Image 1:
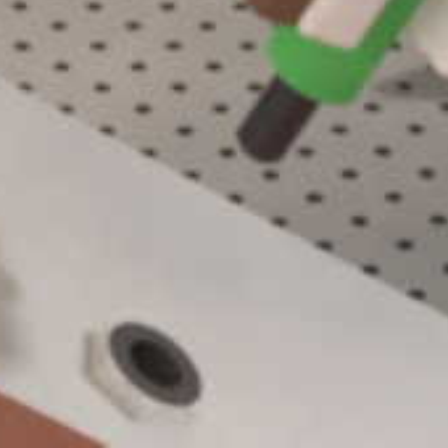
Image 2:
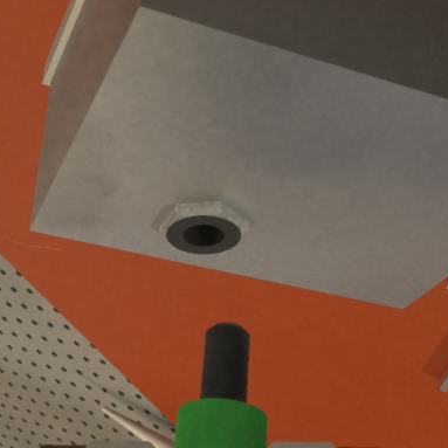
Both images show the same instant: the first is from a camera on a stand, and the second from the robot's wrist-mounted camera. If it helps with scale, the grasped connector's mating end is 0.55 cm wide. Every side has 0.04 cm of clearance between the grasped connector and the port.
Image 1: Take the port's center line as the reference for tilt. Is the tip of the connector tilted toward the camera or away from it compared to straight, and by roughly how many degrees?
Away from the camera, 2°
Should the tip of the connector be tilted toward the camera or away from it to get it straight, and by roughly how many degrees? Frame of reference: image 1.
Toward the camera, 2°
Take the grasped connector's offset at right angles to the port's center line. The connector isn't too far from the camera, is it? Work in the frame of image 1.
Yes, it is.
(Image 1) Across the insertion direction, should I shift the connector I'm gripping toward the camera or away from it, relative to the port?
I should shift it toward the camera.
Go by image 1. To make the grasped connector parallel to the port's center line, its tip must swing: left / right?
Left
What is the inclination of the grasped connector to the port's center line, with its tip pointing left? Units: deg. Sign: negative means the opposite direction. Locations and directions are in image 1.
-4
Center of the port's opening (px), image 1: (155, 364)
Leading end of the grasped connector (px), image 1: (255, 150)
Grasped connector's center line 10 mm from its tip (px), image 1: (305, 76)
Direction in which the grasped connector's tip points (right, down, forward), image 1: [-0.53, 0.78, 0.32]
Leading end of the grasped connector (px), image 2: (228, 329)
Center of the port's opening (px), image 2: (203, 235)
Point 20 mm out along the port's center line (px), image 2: (202, 363)
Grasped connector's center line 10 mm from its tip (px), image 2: (222, 407)
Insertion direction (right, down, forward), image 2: [0.01, -0.82, 0.58]
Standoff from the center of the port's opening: 2.0 cm
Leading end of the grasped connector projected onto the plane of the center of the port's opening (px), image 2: (226, 194)
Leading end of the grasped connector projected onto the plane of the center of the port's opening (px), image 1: (145, 287)
